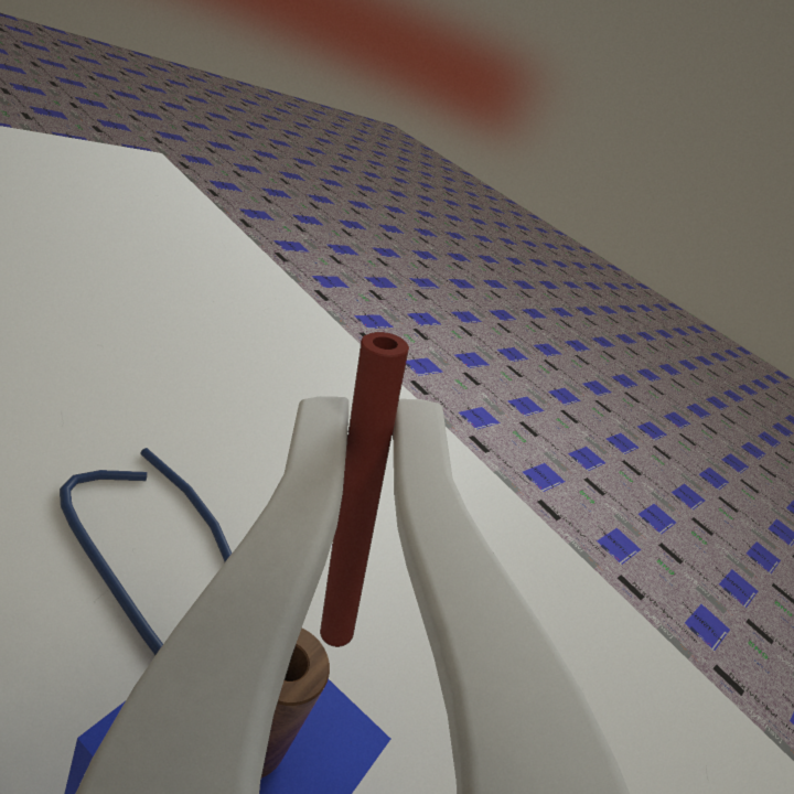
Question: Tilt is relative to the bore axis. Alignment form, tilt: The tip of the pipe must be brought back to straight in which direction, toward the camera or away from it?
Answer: The tip must be brought back 6° toward the camera.
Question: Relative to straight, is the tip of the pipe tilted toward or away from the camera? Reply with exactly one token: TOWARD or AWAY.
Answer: AWAY
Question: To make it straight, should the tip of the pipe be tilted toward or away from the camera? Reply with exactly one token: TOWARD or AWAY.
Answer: TOWARD
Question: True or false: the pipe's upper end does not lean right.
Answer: true
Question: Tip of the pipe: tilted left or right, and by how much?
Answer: Right by 12°
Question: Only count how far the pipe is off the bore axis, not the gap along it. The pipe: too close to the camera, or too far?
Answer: Too far
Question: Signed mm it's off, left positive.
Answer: -5.4 mm
